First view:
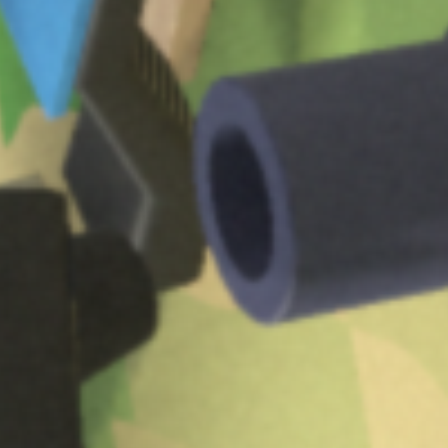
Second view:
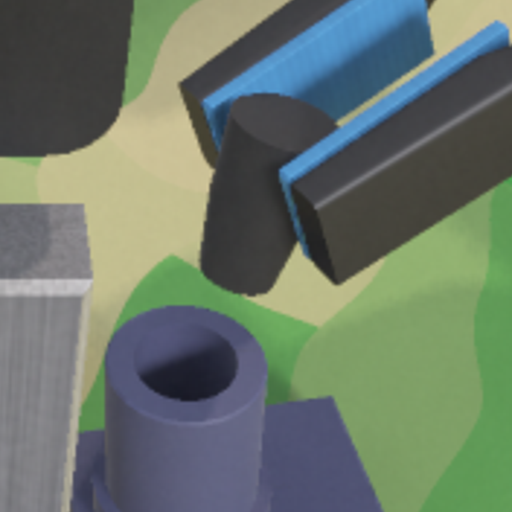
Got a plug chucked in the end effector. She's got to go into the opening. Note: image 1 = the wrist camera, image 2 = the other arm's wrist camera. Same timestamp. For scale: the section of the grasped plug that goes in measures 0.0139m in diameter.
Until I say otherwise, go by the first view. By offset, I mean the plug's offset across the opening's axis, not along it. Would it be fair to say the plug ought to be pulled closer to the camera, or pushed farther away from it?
pushed
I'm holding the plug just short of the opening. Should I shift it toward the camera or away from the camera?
I should shift it away from the camera.
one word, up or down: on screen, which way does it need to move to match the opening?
up
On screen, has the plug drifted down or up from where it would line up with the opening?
Down
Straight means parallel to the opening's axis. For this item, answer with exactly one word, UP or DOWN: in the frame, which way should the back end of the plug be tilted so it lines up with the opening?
UP
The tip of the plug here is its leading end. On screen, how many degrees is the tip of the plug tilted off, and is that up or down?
10°, up
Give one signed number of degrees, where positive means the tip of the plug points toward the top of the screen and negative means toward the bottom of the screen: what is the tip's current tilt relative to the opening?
10
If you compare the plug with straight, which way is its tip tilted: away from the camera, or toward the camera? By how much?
Away from the camera, 12 degrees
